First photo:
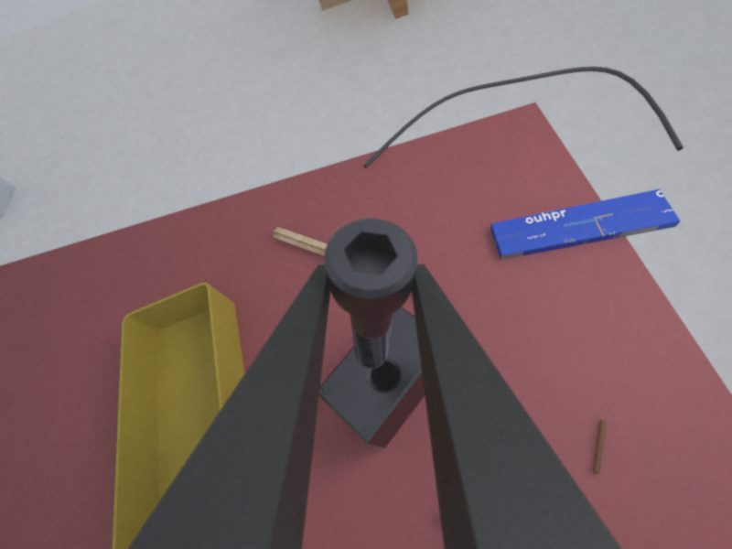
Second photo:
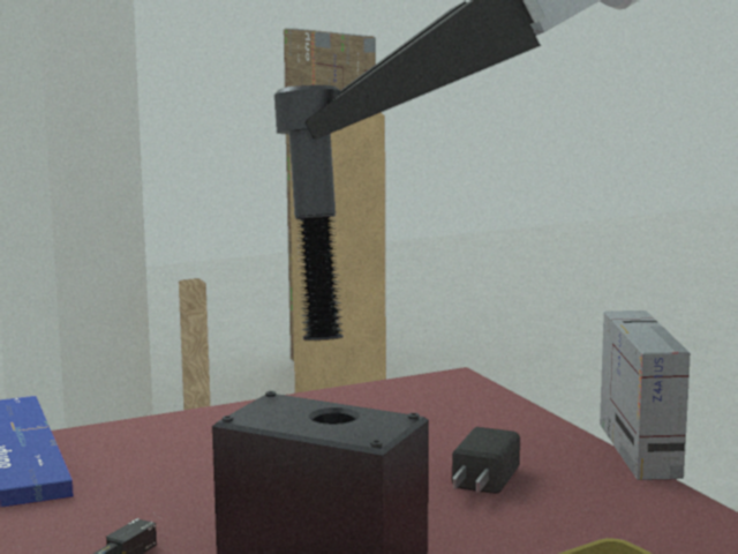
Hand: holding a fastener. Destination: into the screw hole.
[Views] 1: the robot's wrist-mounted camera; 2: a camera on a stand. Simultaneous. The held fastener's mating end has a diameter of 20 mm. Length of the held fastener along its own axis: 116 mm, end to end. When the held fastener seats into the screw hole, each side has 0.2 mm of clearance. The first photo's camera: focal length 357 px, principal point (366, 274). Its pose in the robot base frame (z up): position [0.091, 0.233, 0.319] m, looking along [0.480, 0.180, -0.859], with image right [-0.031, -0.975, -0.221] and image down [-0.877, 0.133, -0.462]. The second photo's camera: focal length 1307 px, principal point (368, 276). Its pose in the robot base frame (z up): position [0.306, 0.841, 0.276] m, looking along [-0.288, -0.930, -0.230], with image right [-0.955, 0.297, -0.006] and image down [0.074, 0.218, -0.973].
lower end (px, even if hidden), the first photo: (371, 353)
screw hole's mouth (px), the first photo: (384, 374)
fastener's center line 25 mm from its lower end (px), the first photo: (371, 340)
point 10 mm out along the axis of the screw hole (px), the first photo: (381, 371)
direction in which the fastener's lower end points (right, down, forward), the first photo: [0.02, 0.48, 0.88]
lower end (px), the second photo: (323, 339)
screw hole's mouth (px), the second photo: (334, 415)
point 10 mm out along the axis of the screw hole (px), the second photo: (333, 395)
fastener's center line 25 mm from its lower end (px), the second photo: (319, 285)
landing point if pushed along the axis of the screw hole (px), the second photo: (324, 417)
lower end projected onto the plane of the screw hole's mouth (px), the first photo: (382, 368)
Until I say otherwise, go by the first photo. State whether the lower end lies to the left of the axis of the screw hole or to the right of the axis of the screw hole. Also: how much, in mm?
0.7 mm left
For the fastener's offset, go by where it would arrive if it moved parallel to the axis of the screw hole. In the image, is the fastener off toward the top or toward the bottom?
Top
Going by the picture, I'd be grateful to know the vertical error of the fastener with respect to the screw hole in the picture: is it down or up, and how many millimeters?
Up, 4.9 mm
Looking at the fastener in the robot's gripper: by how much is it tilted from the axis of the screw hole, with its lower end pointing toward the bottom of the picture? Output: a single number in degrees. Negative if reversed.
0
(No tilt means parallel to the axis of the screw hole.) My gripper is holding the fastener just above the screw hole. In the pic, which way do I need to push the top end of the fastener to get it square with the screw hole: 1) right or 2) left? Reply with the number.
2
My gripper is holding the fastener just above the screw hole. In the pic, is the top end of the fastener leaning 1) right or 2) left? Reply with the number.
1
